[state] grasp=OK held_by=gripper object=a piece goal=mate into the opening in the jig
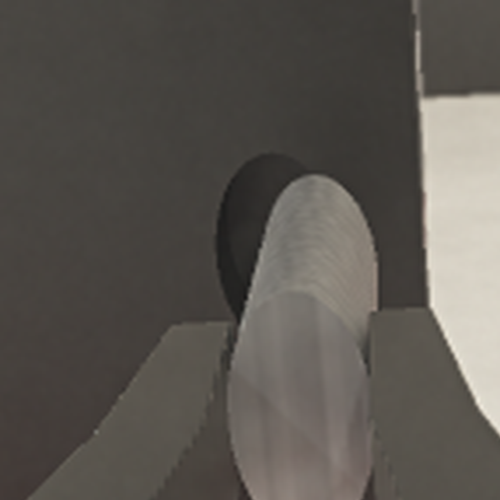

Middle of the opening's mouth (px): (276, 250)
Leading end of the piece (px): (320, 273)
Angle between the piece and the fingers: 1°
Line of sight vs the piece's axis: 15°
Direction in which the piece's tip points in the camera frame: [0.08, -0.13, 0.99]
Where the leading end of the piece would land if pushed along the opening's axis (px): (329, 222)
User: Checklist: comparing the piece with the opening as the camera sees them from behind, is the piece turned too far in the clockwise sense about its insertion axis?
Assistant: No
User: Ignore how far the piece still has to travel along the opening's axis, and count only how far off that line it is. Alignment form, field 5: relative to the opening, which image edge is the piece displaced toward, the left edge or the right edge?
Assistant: Right edge
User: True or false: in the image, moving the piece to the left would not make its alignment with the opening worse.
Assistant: True
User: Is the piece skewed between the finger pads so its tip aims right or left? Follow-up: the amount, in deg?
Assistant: 0°
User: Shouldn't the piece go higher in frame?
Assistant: No
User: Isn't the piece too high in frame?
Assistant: Yes
